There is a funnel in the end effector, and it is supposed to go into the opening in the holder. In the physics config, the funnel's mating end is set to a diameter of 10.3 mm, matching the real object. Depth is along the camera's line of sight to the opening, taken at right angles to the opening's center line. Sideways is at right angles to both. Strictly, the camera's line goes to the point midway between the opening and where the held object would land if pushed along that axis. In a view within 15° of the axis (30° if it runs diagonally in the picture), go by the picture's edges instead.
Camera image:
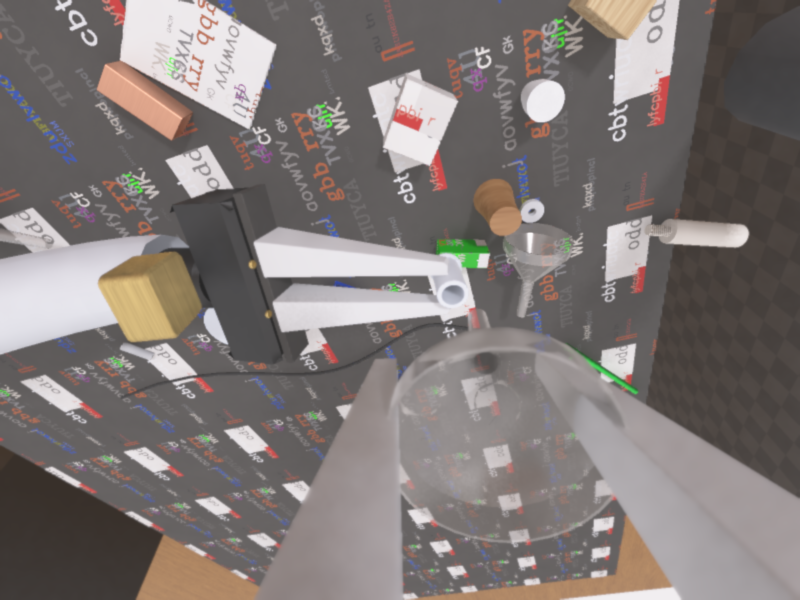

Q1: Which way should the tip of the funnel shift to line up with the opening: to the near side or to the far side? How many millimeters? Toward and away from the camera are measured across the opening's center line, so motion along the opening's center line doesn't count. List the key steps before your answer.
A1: Tip at [477, 317], opening at [453, 295]
Gap along the axis ≈ 30.5 mm
Pushed straight in, it lands at [465, 285]
Its miss has a component of 5.5 px to the near side
Scale that way ≈ 1.66 px/mm
Offset = 5.5 / 1.66 = 3.3 mm
=> 3.3 mm to the far side

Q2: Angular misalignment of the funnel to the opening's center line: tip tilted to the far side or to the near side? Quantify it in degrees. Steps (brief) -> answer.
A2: If it were straight, the funnel would be seen about 35° from end-on
It's seen about 22° from end-on
Its back end leans 35 - 22 = 13° to the near side, so its tip points to the far side
=> 13° to the far side

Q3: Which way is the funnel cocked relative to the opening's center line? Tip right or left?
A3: right

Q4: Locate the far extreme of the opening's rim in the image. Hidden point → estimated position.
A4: [456, 304]

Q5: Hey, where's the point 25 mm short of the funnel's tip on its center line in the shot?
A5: [481, 341]

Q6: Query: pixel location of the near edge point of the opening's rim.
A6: [449, 285]

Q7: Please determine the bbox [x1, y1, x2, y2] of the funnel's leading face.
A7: [467, 308, 486, 325]

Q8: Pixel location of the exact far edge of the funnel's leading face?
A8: [479, 325]

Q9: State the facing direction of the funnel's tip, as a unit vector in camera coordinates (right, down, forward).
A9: [0.13, -0.33, 0.93]

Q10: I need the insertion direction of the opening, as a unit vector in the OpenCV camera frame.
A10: [-0.02, -0.51, 0.86]

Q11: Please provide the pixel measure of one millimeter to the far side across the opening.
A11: 1.6

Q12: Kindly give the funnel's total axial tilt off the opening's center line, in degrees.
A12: 14

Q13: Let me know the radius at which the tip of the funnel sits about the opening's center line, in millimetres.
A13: 8.3
